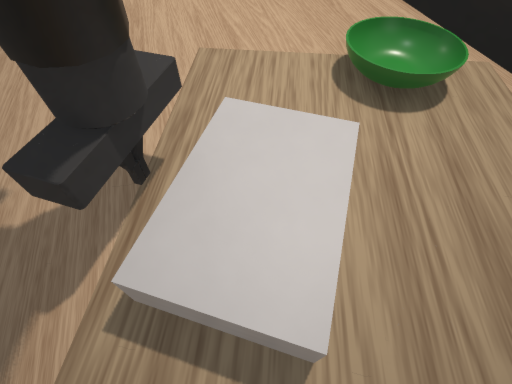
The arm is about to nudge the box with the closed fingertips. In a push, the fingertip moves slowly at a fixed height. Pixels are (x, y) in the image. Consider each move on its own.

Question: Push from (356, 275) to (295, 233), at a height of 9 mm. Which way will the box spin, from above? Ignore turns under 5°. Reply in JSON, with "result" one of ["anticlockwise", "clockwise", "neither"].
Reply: {"result": "neither"}

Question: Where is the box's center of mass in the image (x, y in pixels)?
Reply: (260, 201)

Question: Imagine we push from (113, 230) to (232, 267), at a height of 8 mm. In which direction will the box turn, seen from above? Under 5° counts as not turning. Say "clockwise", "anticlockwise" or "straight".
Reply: anticlockwise

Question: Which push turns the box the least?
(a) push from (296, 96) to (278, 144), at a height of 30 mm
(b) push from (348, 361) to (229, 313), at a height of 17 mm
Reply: (a)

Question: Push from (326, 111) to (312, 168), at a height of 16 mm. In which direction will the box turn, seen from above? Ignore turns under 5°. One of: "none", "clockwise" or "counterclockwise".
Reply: clockwise

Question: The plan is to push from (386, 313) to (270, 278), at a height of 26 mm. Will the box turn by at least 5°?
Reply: Yes

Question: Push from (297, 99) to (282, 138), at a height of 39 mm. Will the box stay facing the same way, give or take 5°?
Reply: Yes.

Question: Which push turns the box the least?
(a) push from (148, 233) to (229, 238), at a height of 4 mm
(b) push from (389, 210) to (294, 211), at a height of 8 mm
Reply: (b)

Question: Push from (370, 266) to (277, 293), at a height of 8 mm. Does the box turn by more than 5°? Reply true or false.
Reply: true
